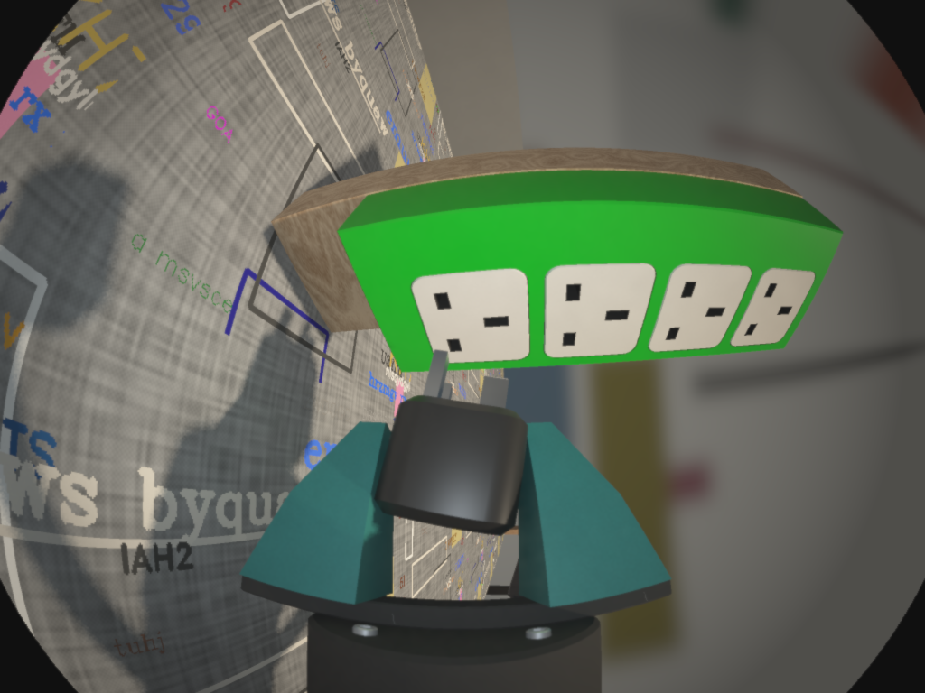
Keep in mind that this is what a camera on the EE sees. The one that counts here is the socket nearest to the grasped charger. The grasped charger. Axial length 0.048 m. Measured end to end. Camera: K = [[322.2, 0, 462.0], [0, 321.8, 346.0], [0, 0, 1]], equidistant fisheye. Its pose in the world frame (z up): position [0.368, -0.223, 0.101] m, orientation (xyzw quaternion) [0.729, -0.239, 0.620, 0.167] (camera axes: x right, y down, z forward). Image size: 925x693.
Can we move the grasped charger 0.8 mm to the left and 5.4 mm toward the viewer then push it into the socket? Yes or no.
No. Swing the grasped charger's rear end 6° to the right and 10° toward the viewer, pivoting on its tip. Twist it 10° anticlockwise, as seen from its rear end. Then make that move, and push it straight in.

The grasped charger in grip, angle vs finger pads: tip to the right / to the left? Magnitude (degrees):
10° right

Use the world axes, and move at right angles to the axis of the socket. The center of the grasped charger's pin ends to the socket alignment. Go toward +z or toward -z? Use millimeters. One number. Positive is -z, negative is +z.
-0.3

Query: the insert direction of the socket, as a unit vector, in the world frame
[0.97, 0.24, 0.00]

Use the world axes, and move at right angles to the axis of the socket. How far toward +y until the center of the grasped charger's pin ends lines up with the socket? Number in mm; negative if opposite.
5.3

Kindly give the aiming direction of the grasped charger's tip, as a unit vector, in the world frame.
[0.91, 0.39, 0.13]
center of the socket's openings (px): (475, 323)
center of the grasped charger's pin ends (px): (473, 375)
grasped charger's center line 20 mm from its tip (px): (462, 434)
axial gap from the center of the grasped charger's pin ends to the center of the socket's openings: 19.2 mm
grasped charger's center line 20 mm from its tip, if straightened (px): (469, 430)
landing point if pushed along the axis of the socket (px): (476, 333)
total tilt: 12°
